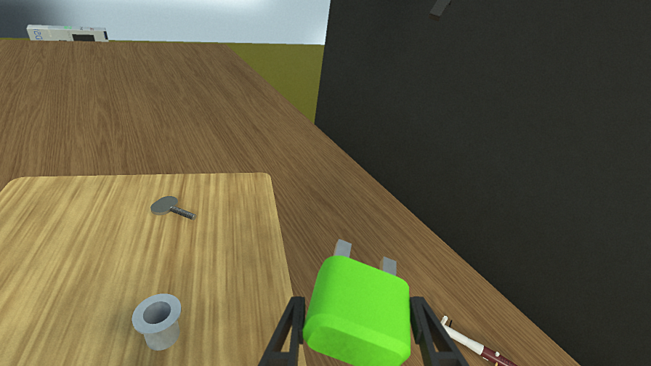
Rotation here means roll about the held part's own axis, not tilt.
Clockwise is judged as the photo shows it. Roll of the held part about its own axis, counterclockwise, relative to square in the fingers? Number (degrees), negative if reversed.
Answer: -19.4
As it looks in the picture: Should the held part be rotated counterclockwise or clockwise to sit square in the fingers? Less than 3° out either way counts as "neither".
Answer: counterclockwise
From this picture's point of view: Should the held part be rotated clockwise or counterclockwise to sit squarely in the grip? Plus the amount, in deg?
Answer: 19.4° counterclockwise
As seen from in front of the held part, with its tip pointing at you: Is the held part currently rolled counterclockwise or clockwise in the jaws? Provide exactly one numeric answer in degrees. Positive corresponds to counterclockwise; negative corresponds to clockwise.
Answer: 19.4
